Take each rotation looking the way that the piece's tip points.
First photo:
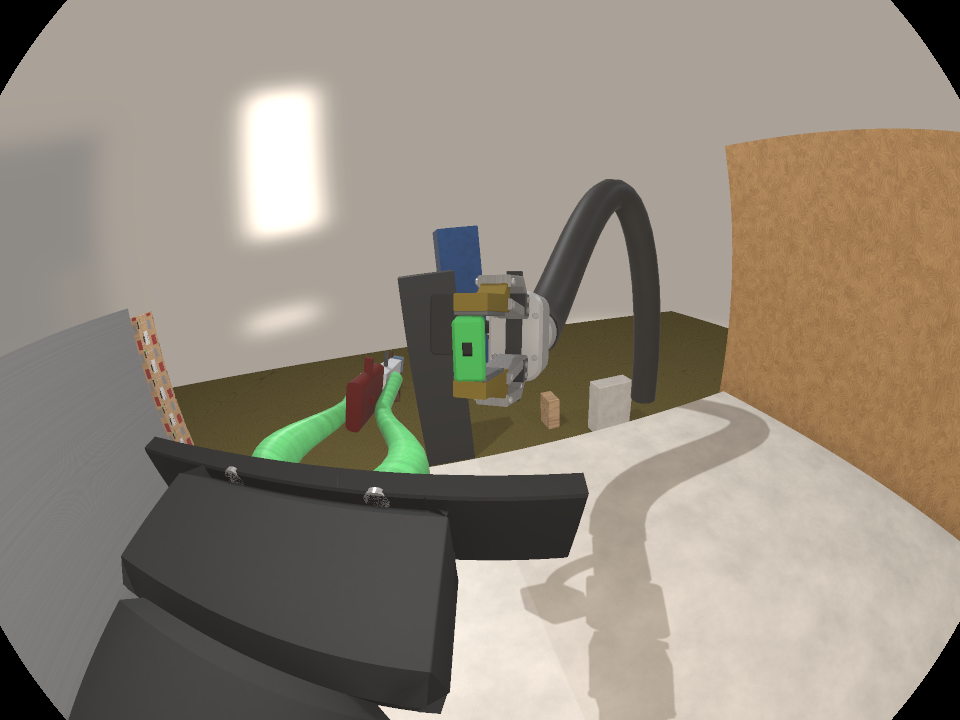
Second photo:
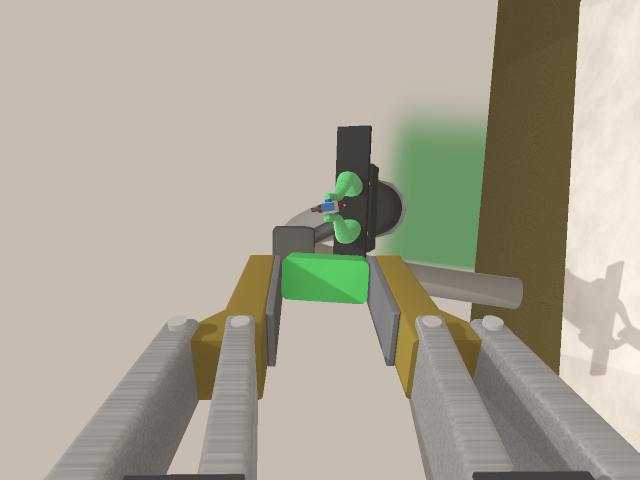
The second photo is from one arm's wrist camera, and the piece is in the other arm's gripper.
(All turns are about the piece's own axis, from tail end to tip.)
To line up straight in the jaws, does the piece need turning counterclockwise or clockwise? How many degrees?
10 degrees counterclockwise
